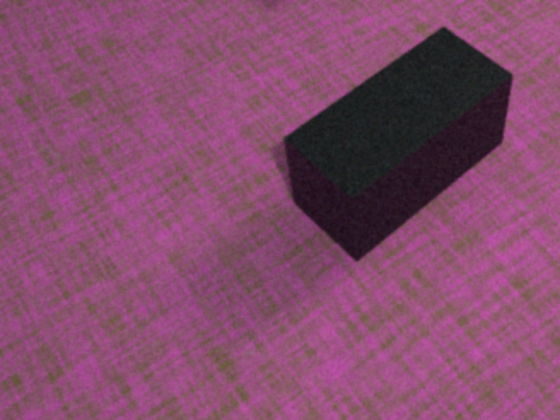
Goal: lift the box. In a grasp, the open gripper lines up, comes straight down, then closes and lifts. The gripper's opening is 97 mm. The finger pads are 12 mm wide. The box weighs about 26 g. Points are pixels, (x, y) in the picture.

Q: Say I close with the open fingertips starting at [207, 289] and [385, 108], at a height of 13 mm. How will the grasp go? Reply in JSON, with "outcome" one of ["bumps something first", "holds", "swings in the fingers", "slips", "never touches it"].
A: {"outcome": "bumps something first"}
